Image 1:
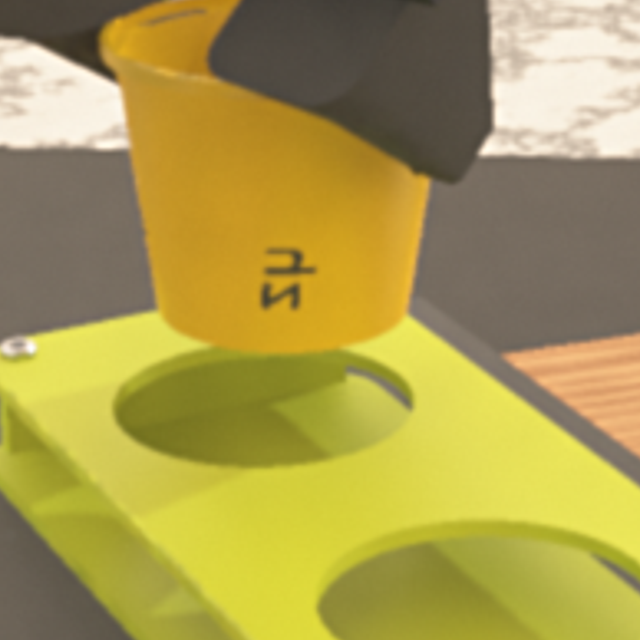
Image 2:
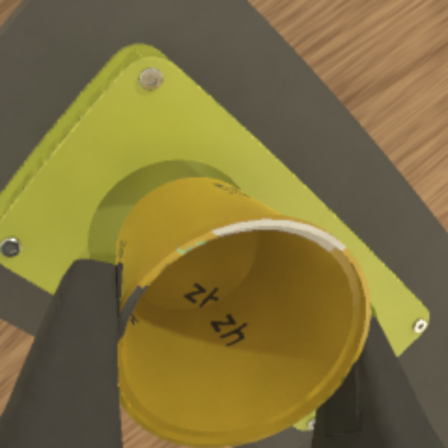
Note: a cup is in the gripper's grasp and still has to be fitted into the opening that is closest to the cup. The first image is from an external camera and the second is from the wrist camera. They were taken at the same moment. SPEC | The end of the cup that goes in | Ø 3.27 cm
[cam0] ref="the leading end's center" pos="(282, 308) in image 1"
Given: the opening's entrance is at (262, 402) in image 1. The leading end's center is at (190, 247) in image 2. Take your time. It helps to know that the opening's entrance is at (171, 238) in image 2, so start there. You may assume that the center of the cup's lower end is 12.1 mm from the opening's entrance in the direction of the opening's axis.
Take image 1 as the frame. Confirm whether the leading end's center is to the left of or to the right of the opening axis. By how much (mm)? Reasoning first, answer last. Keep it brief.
Leading end at (282, 308), opening at (262, 402)
Gap along the axis ≈ 12.1 mm
Pushed straight in, it lands at (284, 391)
Its miss has a component of 22.1 px to the right
Scale that way ≈ 7.53 px/mm
Offset = 22.1 / 7.53 = 2.9 mm
Answer: right, 2.9 mm

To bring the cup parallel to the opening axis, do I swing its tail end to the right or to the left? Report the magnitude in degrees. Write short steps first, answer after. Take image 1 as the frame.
Leading end at (282, 308)
20 mm back along its center line: (282, 163)
If it were straight, that would be at (278, 165)
The difference has a component of 3.5 px to the right
At about 7.72 px/mm, that's 3.5 / 7.72 = 0.5 mm
Its tail end leans asin(0.5 / 20) = 1° that way, so its leading end points to the left
Answer: left, 1 deg

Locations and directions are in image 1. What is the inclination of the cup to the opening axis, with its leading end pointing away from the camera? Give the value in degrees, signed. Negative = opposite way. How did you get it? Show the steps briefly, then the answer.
If it were straight, the cup would be seen about 67° from end-on
It's seen about 70° from end-on
Its tail end leans 70 - 67 = 3° further from the camera, so its leading end points nearer to the camera
Answer: -3

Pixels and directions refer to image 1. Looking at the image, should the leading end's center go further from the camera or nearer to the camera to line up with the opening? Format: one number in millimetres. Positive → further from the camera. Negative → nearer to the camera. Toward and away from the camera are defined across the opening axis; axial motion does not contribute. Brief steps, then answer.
Image 1: leading end at (282, 308), opening at (262, 402)
Image 2: leading end at (190, 247), opening at (171, 238)
Let g be the gap along the axis, d the offset away from image 1's camera, and s the offset to the right in image 1
s ≈ 2.9 mm
In image 1 it looks 12.3 mm out along the axis: 0.91 g + 0.42 d = 12.3
In image 2 it looks 3.5 mm out along the axis: 0.52 g - 0.85 d - 0.02 s = 3.5
Solving: g = 12.0 mm, d = 3.2 mm
Answer: -3.2

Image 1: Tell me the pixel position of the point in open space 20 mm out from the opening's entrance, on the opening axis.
(258, 262)

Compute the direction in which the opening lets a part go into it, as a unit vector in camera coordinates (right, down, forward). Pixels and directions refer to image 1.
[0.04, 0.93, 0.37]

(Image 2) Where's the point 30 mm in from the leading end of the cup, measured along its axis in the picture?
(233, 323)

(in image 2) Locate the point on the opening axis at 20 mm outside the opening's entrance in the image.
(192, 283)

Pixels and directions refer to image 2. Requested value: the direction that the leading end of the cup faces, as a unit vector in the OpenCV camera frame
[-0.33, -0.51, 0.79]

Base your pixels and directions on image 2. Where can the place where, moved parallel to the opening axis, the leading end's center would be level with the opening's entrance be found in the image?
(177, 222)

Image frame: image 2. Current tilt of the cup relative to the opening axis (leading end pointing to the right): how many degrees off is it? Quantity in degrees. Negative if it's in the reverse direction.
-1
